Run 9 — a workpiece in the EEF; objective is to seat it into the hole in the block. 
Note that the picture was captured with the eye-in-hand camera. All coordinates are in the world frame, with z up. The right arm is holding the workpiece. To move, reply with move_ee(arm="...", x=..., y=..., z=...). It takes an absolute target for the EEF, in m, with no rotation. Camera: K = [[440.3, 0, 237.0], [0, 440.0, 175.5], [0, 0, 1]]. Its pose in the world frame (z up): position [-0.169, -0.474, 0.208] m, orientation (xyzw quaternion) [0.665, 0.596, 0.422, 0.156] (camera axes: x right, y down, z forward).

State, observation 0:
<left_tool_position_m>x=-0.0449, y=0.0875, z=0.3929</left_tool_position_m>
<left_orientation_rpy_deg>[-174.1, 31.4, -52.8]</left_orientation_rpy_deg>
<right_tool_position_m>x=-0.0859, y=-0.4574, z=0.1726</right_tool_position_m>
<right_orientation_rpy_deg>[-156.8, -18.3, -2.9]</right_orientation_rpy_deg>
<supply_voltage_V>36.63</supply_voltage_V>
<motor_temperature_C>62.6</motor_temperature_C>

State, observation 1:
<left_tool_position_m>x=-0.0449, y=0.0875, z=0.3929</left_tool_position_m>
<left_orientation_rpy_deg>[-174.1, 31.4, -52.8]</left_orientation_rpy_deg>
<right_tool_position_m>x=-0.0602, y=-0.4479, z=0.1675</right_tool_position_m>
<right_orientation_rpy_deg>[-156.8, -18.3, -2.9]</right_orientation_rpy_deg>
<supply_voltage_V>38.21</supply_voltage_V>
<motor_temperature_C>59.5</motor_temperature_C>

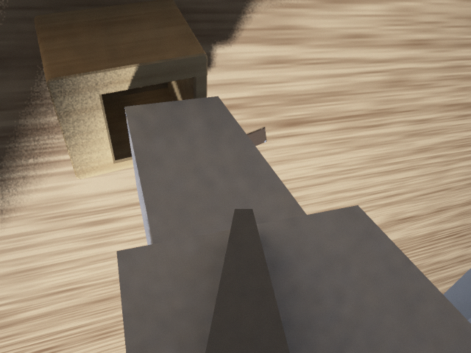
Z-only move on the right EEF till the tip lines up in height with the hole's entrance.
move_ee(arm="right", x=-0.0602, y=-0.4479, z=0.1510)
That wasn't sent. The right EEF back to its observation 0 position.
move_ee(arm="right", x=-0.0859, y=-0.4574, z=0.1726)
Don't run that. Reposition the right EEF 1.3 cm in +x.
move_ee(arm="right", x=-0.0472, y=-0.4479, z=0.1675)
